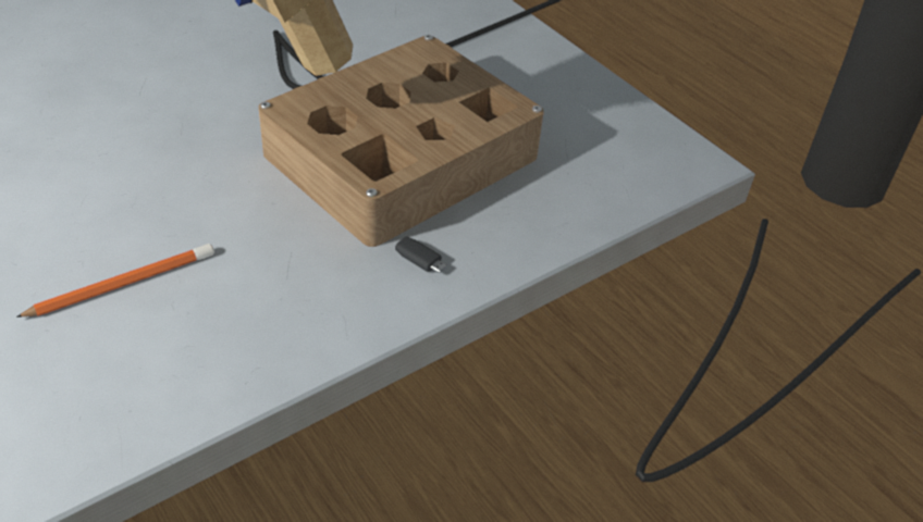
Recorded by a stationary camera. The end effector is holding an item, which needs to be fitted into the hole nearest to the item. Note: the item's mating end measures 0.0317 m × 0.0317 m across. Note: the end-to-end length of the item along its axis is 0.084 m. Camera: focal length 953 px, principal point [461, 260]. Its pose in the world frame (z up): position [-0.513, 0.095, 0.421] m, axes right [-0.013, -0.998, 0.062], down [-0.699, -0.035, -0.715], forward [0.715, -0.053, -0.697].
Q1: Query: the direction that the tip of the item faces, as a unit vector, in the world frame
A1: [0.18, -0.31, -0.93]

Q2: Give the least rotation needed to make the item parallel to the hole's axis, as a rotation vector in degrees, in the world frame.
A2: [18, 11, 0]

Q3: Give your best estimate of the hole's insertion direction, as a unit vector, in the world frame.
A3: [0.00, 0.00, -1.00]

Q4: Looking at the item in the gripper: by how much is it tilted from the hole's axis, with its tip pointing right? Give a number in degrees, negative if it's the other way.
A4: 19

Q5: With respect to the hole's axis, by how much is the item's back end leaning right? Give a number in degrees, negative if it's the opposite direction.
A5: -19

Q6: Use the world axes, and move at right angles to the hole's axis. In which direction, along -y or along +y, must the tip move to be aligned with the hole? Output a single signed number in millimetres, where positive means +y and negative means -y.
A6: -0.9

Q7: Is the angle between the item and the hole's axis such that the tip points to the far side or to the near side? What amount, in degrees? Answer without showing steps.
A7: 9 deg to the far side
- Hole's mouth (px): [332, 120]
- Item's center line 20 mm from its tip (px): [317, 32]
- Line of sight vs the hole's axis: 54 deg
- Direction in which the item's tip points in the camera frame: [0.25, 0.55, 0.80]
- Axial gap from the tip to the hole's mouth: 48.8 mm
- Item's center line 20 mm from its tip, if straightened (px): [327, 27]
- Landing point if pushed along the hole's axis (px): [331, 119]
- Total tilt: 21 deg
